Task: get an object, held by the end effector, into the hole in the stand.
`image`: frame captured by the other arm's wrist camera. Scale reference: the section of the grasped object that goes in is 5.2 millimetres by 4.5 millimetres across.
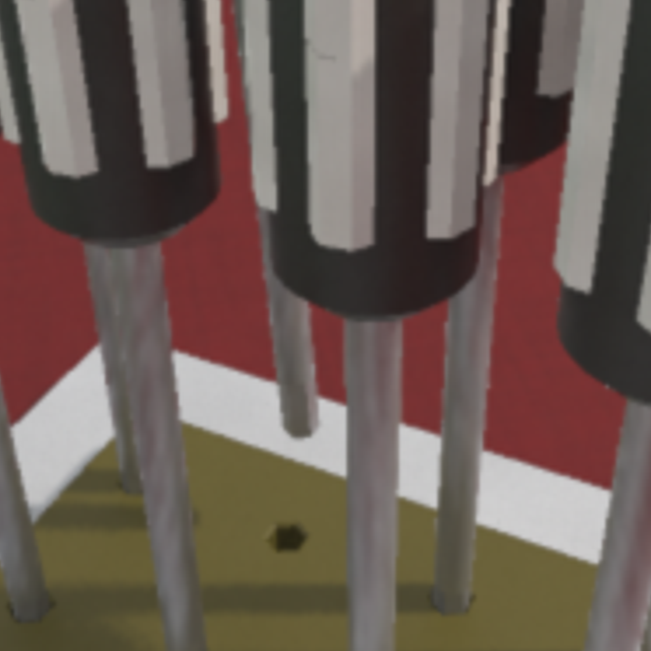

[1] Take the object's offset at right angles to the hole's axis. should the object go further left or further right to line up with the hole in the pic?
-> further left
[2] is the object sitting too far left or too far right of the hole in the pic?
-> too far right
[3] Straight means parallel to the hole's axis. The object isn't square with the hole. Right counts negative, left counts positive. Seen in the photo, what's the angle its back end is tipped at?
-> 3°
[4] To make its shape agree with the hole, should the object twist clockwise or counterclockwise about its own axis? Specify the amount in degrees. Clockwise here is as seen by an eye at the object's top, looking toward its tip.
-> Can't tell exactly from this view: probably between 9° clockwise and 22° counterclockwise. A closer look or another angle would help.
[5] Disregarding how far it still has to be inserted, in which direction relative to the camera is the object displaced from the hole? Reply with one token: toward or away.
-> away
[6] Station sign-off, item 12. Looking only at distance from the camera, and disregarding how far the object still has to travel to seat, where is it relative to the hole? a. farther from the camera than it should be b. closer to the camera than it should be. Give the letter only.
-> a
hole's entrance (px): (286, 536)
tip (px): (301, 429)
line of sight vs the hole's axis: 42°
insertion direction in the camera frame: [0.02, 0.81, 0.59]
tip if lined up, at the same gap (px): (281, 445)
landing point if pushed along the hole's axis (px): (305, 519)
